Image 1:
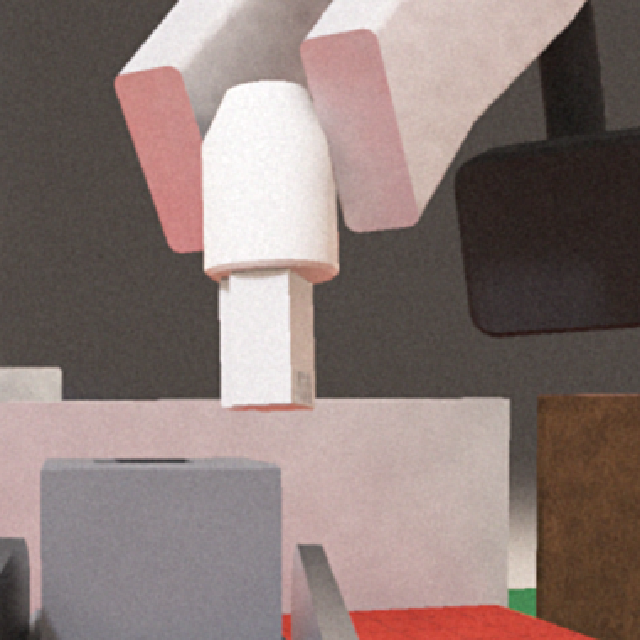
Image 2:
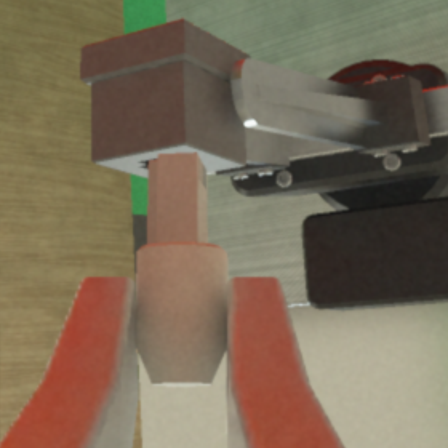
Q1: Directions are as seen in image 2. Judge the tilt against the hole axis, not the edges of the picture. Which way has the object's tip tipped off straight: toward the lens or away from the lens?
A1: Away from the lens, by 2°.
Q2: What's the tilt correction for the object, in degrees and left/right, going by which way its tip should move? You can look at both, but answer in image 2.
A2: 2° left
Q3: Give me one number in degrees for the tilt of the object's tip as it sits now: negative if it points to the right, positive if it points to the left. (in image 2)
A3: -2°
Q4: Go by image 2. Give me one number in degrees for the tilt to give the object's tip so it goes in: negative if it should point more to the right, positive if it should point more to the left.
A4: +2°
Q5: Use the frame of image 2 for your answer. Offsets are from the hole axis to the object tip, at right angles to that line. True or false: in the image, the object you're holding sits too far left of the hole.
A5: False
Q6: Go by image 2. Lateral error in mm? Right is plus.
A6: 2 mm
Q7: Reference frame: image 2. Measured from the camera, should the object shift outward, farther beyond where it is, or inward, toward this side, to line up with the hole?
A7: Outward
